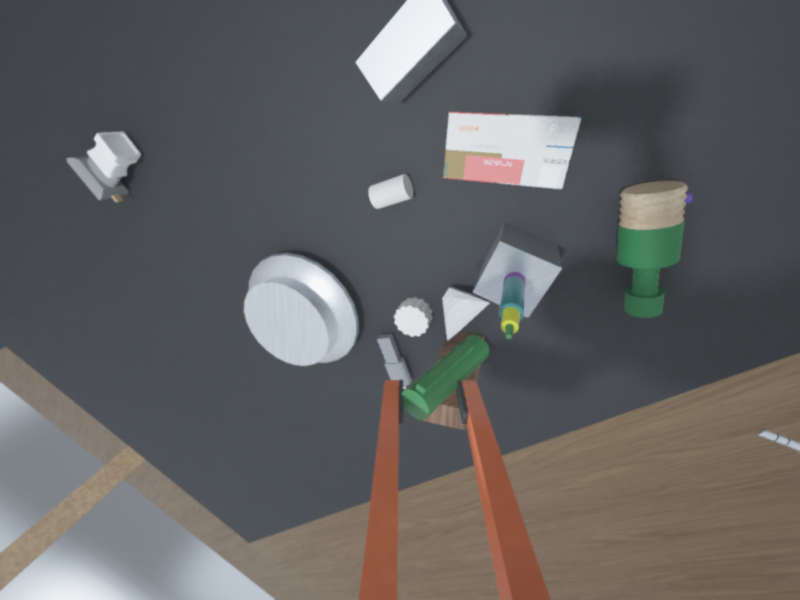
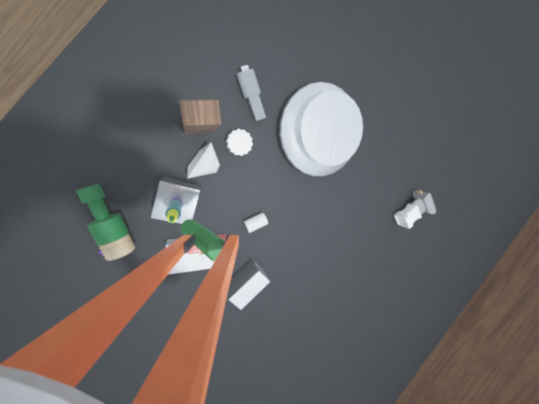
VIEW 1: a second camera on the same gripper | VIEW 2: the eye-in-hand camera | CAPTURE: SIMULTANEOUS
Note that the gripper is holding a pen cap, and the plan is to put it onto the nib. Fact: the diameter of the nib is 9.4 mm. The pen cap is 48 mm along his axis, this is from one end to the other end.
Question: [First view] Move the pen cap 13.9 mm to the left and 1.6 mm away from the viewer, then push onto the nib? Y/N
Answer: No. That move goes the wrong way. Tilt the pen cap's rear end 20.7° to the right and 2.3° away from the viewer, pivoting on its leading end. Shift the pen cap 13.9 mm to the right and 1.6 mm away from the viewer. Then push it straight on.
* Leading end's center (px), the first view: x=476, y=347
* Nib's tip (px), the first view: x=508, y=336
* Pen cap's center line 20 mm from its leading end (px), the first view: x=454, y=367
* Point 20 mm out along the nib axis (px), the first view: x=506, y=361
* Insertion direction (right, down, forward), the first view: [0.33, -0.47, 0.82]
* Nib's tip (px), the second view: x=171, y=221
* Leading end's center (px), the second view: x=188, y=226
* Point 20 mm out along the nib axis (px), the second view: x=168, y=228
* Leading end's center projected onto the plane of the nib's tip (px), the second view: x=189, y=221
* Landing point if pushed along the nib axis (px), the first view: x=481, y=329

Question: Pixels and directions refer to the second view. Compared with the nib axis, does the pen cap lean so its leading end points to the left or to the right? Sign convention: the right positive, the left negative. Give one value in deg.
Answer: -20.7
